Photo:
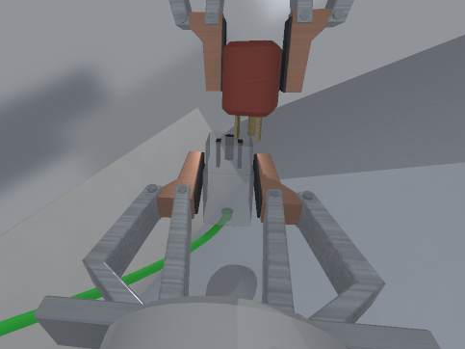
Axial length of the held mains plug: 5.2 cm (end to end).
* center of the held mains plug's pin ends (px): [249, 137]
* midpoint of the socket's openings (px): [229, 138]
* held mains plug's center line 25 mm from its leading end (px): [251, 95]
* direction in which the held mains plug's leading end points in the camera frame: [0.00, 0.96, 0.29]
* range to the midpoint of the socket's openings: 14.5 cm
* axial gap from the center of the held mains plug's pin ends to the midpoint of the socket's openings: 0.9 mm
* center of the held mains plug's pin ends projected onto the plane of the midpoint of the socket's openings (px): [249, 139]
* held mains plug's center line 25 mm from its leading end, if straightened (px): [251, 95]

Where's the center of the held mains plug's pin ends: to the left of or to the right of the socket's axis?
right

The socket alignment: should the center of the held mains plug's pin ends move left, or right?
left

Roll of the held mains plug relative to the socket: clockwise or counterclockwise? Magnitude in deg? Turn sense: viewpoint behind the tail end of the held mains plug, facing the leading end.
16 degrees clockwise
